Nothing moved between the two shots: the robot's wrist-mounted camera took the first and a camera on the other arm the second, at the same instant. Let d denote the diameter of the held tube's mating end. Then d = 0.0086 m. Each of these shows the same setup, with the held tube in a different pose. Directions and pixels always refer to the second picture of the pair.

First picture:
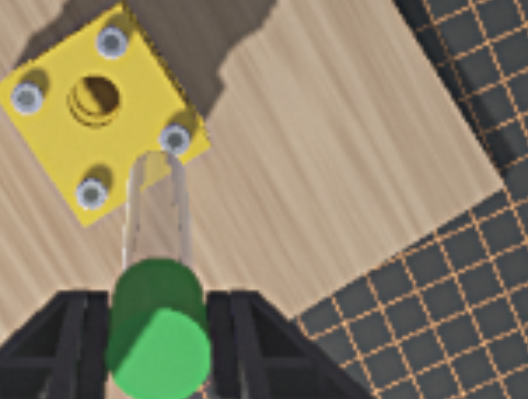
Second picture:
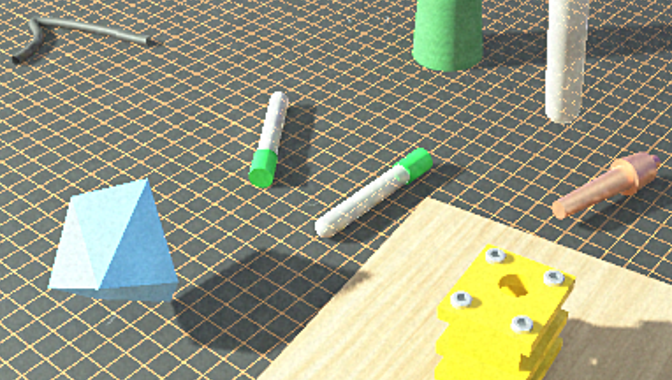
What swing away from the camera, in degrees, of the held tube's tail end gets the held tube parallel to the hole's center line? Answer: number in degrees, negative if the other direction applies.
4
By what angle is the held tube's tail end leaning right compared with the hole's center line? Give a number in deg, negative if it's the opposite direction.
-5
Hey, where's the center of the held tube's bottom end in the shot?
(561, 120)
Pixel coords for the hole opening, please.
(515, 285)
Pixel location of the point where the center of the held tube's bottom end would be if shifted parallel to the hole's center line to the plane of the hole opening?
(531, 313)
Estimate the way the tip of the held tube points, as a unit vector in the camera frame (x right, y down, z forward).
[0.09, 0.65, 0.75]
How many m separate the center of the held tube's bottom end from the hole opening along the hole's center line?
0.0683 m

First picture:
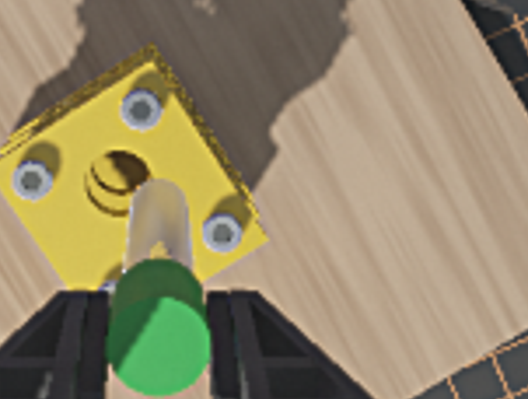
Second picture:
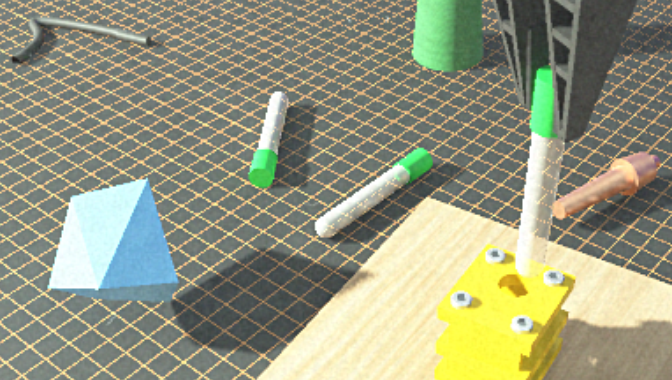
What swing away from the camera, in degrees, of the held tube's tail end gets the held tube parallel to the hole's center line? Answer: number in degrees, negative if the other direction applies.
0
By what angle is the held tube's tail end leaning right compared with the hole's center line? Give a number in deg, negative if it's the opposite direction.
0
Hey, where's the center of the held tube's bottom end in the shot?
(528, 274)
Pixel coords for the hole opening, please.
(515, 285)
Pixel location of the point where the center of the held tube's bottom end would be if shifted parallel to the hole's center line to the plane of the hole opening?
(524, 298)
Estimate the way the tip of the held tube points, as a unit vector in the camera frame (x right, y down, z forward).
[-0.01, 0.69, 0.72]
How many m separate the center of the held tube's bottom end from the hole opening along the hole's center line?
0.0103 m
